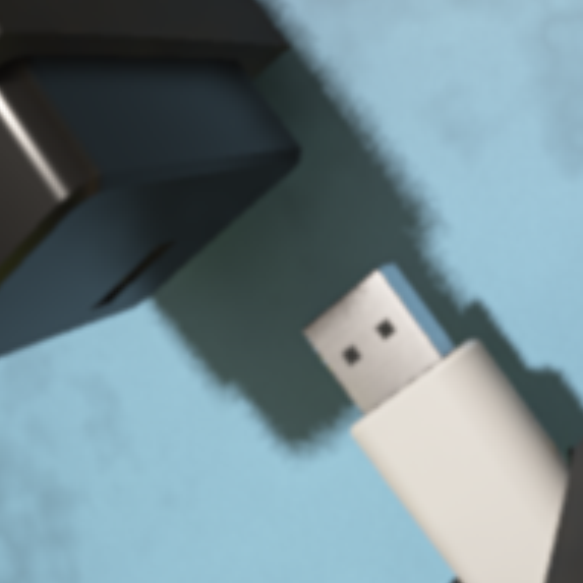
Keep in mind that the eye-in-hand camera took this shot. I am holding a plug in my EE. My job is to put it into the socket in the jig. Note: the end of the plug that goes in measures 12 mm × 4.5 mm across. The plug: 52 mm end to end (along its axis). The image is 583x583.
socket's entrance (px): x=133, y=275
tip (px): x=346, y=295
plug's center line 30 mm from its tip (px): x=506, y=514
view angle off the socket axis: 78°
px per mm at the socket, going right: 8.9
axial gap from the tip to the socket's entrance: 16.7 mm
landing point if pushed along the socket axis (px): x=259, y=176
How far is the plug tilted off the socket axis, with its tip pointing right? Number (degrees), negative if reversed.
0
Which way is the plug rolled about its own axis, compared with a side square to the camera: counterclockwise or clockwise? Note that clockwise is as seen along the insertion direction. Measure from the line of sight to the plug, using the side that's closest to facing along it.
counterclockwise
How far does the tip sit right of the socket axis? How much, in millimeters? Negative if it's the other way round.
17.8
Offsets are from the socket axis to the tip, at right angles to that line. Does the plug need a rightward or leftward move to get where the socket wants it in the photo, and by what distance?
Leftward, 17.8 mm
